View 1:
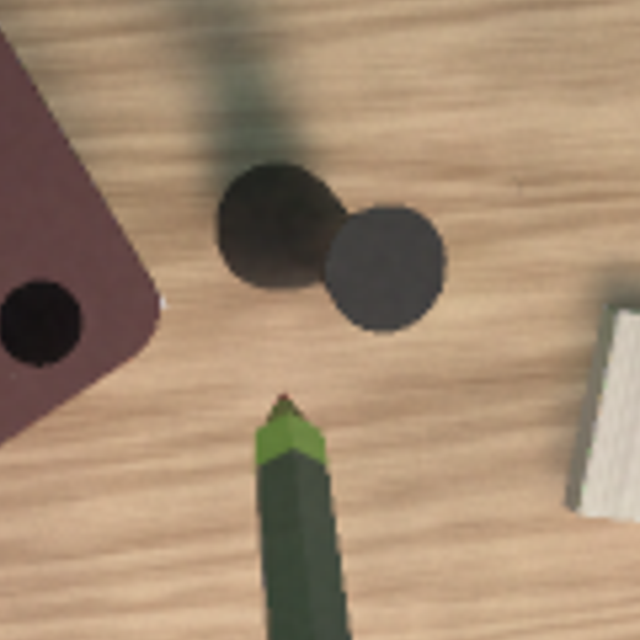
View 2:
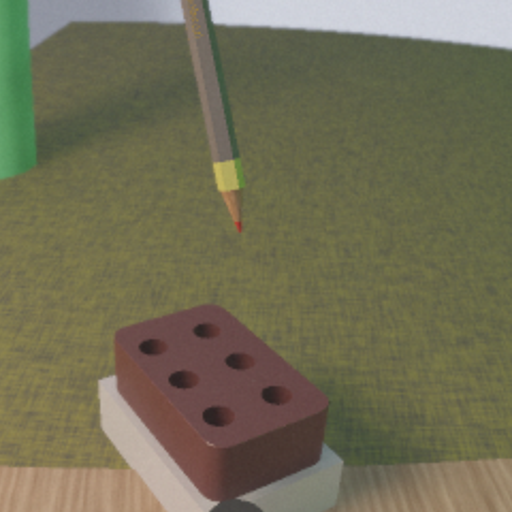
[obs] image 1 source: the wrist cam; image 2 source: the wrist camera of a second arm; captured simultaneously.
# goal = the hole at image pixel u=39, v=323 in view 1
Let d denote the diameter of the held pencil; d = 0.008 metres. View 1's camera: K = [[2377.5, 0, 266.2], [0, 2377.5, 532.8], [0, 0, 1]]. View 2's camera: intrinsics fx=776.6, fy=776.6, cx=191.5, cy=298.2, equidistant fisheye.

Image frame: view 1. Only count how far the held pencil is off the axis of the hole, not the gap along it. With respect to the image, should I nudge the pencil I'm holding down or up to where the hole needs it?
down

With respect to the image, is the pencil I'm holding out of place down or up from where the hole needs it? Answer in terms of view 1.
up

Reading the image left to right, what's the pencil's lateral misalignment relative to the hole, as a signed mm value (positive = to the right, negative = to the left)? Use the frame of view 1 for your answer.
+9.3 mm

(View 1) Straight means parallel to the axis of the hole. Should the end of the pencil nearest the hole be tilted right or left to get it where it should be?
left

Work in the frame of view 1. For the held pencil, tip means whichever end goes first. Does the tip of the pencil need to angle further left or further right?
Further left

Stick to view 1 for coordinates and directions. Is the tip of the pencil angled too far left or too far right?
Too far right

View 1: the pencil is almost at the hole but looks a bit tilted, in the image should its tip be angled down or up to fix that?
its tip should be angled down.

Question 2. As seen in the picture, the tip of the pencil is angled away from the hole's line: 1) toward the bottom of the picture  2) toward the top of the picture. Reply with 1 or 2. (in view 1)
2

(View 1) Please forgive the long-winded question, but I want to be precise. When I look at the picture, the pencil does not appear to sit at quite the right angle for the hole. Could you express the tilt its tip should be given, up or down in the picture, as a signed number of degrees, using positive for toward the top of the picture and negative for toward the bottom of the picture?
-12°
